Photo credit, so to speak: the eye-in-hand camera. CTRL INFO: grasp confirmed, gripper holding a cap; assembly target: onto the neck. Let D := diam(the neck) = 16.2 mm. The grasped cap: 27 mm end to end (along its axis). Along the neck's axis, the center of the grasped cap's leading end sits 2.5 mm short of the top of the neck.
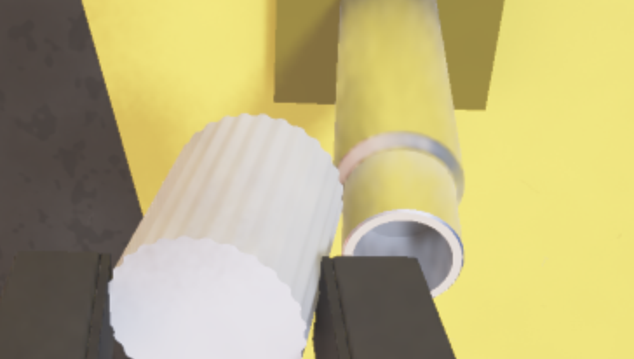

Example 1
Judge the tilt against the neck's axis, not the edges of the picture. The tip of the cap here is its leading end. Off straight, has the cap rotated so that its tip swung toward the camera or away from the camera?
Away from the camera

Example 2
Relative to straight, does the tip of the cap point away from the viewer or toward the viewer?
away
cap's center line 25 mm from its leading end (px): (208, 310)
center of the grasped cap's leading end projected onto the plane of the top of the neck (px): (259, 179)

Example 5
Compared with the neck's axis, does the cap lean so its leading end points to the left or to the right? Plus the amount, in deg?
right, 7°

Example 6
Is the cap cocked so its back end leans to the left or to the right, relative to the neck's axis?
left
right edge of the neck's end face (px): (464, 263)

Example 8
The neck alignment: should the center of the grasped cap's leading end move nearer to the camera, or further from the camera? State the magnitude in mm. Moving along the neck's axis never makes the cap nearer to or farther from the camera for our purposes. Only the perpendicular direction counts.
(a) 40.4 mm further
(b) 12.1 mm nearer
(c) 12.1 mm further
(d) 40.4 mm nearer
c

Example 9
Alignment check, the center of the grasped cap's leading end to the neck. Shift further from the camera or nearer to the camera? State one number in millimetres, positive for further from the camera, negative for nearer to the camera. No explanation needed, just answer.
12.1
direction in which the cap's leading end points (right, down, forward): [0.28, -0.55, 0.79]

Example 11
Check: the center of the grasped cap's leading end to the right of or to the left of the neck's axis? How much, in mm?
left, 19.1 mm

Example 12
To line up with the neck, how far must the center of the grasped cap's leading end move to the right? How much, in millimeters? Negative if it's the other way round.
19.1
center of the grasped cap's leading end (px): (257, 190)
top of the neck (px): (402, 260)
